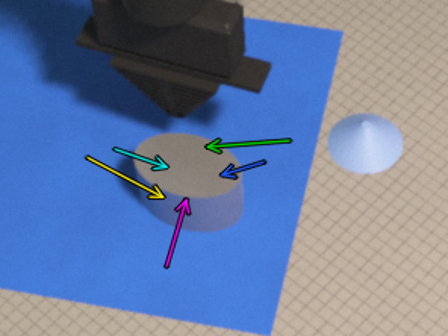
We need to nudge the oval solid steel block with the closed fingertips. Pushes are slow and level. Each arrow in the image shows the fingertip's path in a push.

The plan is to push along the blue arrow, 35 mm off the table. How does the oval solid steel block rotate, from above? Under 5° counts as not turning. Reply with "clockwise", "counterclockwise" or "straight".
clockwise

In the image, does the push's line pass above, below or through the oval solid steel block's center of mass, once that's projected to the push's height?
Below it

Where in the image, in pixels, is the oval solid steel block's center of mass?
[189, 182]

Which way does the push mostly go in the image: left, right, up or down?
left

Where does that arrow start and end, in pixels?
From [264, 162] to [222, 174]
